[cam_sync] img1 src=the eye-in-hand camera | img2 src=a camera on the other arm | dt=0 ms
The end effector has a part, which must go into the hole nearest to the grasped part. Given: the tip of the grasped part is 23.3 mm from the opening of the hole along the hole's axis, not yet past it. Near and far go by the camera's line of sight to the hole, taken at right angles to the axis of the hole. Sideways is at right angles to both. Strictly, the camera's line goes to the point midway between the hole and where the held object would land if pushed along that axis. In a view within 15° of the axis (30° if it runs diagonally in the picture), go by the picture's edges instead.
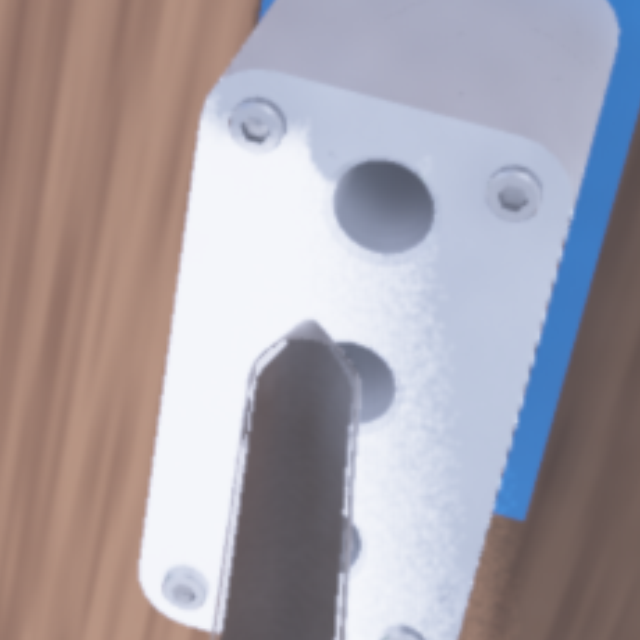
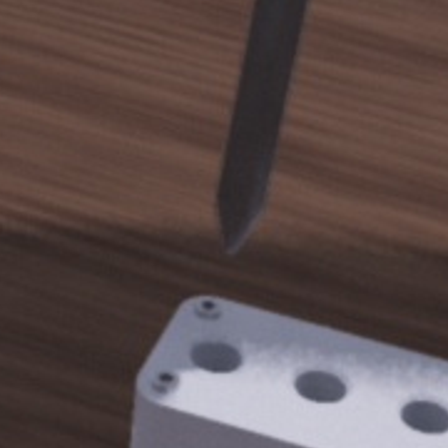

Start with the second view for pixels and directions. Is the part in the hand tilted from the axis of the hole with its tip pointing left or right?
Left

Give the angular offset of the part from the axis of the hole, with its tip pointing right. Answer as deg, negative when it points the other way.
-3.9

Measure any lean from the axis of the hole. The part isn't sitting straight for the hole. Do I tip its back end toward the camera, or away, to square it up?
Toward

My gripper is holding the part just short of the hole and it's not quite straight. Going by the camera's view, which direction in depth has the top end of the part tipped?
Away from the camera

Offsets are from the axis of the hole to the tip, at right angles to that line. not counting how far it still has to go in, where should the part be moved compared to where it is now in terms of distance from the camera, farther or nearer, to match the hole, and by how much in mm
farther, 1.4 mm

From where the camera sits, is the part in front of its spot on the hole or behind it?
in front
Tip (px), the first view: [309, 329]
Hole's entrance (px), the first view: [381, 211]
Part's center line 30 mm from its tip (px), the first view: [286, 556]
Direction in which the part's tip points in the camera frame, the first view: [0.00, -0.61, 0.79]
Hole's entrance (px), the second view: [216, 354]
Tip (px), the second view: [229, 251]
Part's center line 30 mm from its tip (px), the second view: [264, 79]
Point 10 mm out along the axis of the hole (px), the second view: [222, 309]
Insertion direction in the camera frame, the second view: [-0.10, 0.69, 0.72]
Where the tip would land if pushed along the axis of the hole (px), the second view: [215, 358]
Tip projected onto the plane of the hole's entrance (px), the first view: [366, 209]
